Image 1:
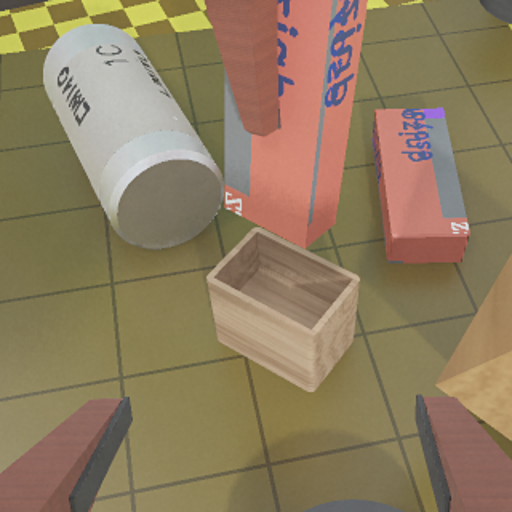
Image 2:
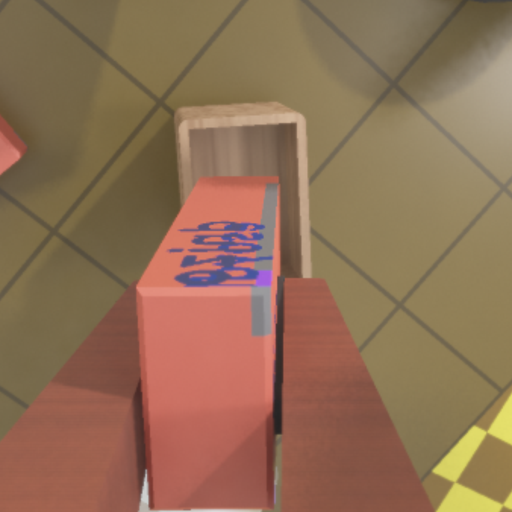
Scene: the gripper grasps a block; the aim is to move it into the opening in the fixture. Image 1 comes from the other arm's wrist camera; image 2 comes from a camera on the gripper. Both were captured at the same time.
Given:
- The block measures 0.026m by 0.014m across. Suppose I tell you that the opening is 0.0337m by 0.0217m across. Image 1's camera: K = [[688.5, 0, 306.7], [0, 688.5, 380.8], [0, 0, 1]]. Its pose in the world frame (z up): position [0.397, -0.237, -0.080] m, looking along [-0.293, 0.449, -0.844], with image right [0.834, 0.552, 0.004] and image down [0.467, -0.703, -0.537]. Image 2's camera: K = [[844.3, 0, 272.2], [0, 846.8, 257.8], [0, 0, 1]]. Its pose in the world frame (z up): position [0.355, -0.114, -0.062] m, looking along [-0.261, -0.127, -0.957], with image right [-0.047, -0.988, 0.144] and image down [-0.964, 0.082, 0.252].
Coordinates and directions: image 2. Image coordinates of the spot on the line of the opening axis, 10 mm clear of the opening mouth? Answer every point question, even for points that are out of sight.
[253, 219]

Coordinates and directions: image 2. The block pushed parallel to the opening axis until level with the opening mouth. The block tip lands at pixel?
[231, 223]

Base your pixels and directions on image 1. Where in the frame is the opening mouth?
[283, 278]

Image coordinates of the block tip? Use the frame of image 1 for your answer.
[279, 217]

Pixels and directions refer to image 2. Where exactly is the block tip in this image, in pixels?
[241, 246]

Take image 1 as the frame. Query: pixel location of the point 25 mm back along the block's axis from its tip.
[286, 131]

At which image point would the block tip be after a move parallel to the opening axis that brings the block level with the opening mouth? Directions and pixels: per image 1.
[281, 266]

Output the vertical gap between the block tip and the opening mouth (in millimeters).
19

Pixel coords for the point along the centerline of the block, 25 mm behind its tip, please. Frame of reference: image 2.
[232, 287]

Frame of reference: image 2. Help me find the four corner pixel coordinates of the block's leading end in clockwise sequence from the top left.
[205, 180], [274, 179], [276, 309], [209, 309]

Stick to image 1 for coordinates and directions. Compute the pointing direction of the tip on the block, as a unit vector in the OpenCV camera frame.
[-0.09, 0.65, 0.76]

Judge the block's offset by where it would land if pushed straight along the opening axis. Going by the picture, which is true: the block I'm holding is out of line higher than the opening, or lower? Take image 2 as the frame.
lower

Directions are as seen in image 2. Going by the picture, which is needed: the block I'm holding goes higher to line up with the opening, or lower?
higher

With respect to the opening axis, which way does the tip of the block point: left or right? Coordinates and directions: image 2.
Right

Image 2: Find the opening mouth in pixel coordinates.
[247, 208]

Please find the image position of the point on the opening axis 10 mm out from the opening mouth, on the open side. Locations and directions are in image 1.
[282, 254]

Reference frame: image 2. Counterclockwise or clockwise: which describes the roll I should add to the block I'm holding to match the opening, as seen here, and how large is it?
Counterclockwise, 2°.

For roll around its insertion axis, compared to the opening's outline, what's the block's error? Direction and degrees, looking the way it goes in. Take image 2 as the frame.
Clockwise 2°

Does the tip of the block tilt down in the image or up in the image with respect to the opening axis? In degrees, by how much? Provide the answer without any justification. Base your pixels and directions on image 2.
1° up
